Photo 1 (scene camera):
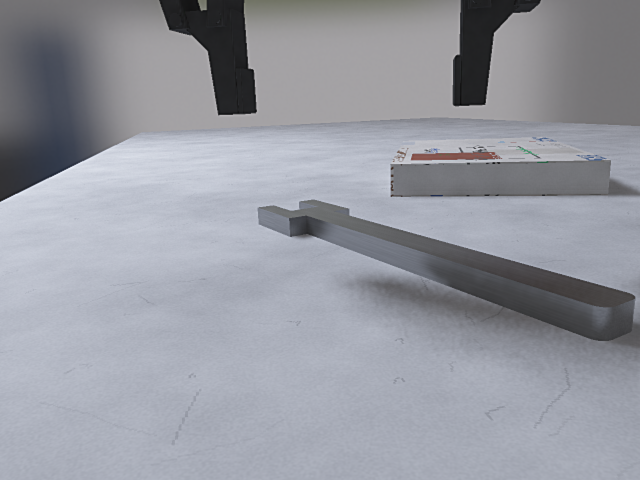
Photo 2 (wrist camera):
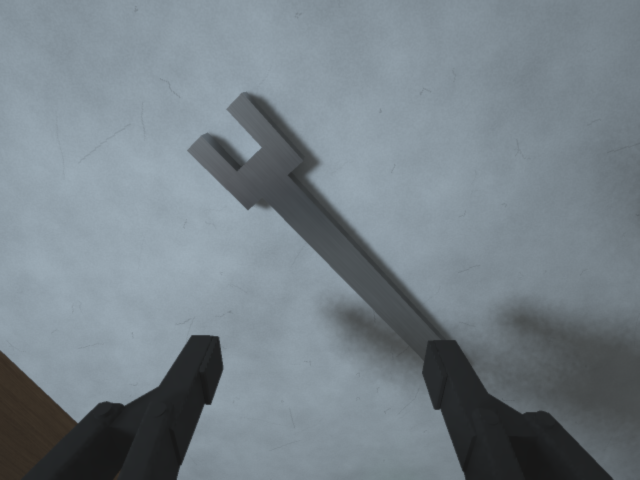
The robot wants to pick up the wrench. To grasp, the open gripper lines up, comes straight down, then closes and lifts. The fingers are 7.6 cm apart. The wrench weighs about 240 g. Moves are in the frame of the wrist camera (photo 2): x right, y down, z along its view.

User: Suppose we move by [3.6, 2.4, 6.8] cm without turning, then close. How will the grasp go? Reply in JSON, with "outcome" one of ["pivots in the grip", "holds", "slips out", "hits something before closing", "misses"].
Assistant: {"outcome": "hits something before closing"}
